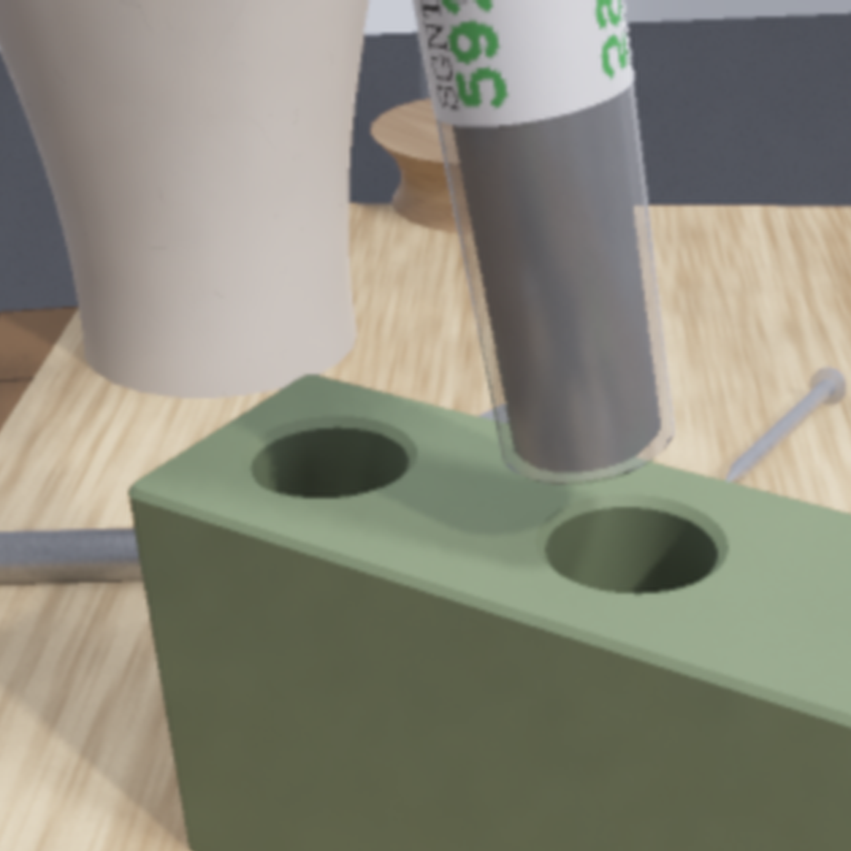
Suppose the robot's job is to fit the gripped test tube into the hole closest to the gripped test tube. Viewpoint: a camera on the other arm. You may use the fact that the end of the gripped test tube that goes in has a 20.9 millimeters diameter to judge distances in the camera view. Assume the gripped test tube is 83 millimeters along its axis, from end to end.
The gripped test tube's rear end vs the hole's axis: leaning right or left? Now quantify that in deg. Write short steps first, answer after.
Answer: Tip at (588, 447)
30 mm back along its center line: (549, 198)
If it were straight, that would be at (597, 197)
The difference has a component of 47.9 px left
At about 9.26 px/mm, that's 47.9 / 9.26 = 5.2 mm
Its rear end leans asin(5.2 / 30) = 10° that way, so its tip points right
=> 10° left
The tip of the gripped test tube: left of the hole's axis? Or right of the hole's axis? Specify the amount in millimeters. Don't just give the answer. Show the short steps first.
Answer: Tip at (588, 447), hole at (631, 541)
Gap along the axis ≈ 12.7 mm
Pushed straight in, it lands at (585, 539)
Its miss has a component of 45.9 px left
Scale that way ≈ 8.06 px/mm
Offset = 45.9 / 8.06 = 5.7 mm
=> 5.7 mm left
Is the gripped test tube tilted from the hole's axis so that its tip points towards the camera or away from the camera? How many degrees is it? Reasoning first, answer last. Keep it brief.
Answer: If it were straight, the gripped test tube would be seen about 62° from end-on
It's seen about 64° from end-on
Its rear end leans 64 - 62 = 2° away from the camera, so its tip points towards the camera
=> 2° towards
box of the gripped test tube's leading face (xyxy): [511, 411, 667, 485]
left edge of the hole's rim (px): (545, 538)
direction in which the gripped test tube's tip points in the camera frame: [0.17, 0.81, 0.56]
